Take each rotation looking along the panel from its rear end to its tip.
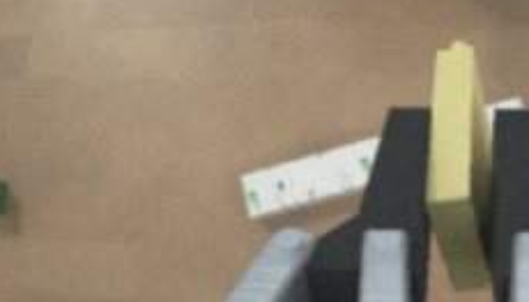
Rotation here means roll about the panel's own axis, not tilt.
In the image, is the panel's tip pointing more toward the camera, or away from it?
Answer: away
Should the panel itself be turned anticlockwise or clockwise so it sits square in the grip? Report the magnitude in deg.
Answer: clockwise, 12°
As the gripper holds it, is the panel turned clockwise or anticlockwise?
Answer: anticlockwise
